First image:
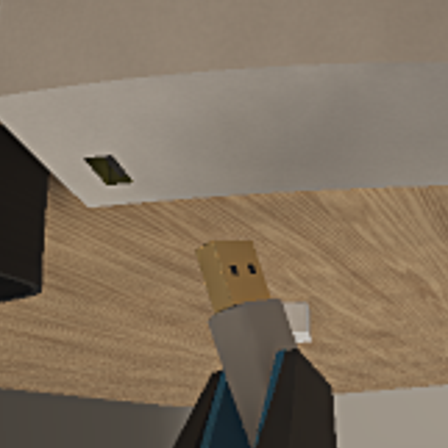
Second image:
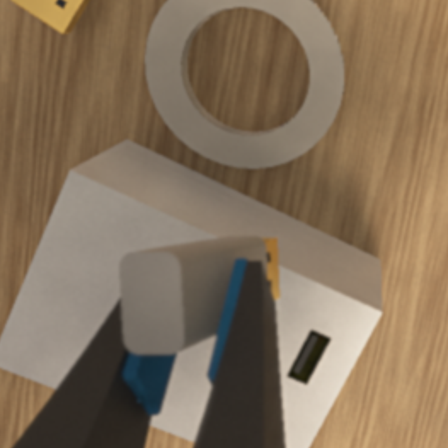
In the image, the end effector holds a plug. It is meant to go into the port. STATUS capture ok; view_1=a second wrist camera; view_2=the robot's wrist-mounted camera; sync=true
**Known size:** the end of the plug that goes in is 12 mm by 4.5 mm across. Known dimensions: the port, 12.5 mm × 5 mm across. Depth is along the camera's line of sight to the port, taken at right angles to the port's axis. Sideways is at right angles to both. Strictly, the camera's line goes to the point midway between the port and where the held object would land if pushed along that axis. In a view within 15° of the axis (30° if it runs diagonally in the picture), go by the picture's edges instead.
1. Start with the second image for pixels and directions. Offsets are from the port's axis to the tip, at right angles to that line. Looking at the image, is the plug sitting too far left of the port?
Yes
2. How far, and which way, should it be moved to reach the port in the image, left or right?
13 mm right
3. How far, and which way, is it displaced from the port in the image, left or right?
13 mm left
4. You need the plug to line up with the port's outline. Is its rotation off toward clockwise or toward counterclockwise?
It's off toward counterclockwise.
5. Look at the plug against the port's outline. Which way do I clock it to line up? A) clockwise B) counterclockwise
A
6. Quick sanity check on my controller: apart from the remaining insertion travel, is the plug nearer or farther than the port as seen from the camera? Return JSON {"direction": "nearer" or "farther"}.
{"direction": "nearer"}
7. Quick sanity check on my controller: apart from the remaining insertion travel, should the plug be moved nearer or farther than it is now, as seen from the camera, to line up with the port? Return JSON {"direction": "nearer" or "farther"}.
{"direction": "farther"}
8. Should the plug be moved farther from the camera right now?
Yes
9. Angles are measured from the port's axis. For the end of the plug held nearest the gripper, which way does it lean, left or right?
left
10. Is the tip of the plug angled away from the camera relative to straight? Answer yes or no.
yes
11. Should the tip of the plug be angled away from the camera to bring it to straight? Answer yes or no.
no
